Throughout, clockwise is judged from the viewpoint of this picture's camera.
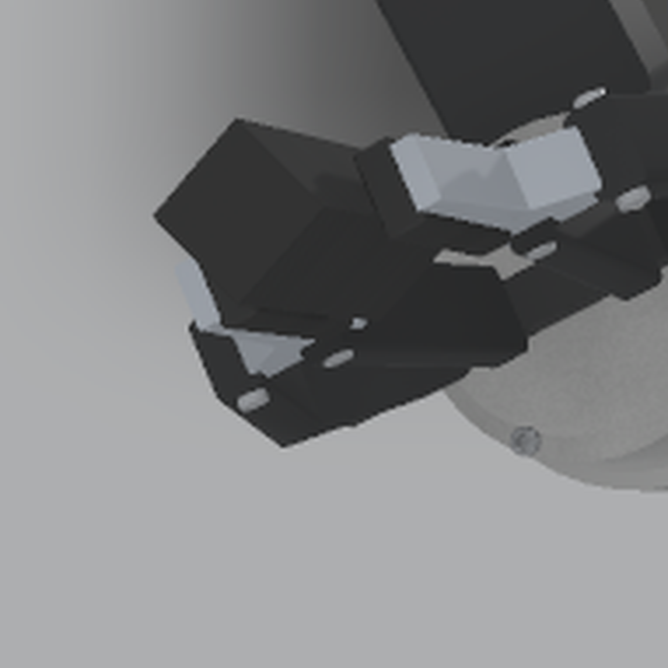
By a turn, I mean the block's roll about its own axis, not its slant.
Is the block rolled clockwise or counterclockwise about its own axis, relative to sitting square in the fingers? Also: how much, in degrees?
counterclockwise, 20.6°

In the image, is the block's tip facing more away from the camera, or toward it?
toward
